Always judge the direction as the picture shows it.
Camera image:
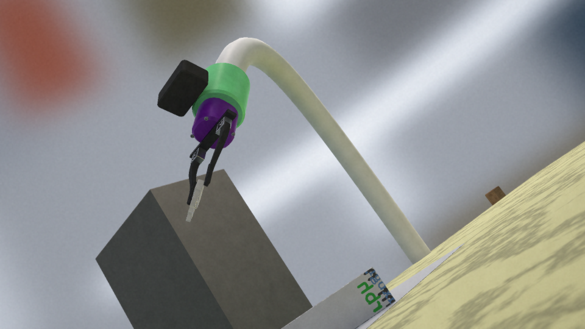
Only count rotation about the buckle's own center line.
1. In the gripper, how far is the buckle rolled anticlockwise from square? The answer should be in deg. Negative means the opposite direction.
19
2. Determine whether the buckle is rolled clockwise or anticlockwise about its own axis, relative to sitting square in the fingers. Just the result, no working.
Anticlockwise
